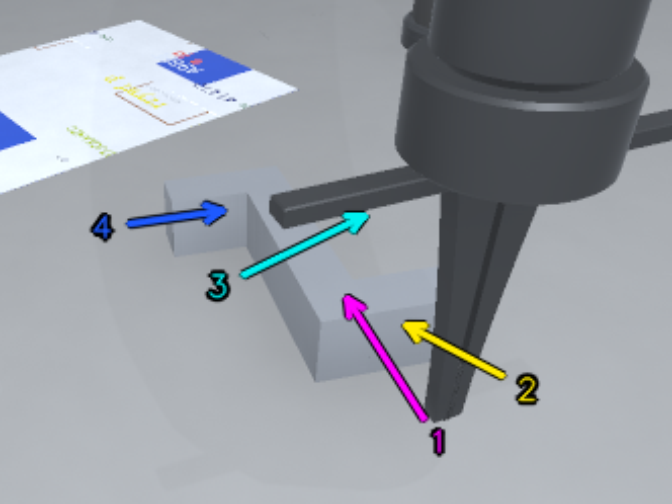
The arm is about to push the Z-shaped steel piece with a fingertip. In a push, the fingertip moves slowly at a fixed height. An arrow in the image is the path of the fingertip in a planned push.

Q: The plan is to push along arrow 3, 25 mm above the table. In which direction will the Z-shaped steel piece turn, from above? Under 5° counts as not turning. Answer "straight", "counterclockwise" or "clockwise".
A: counterclockwise
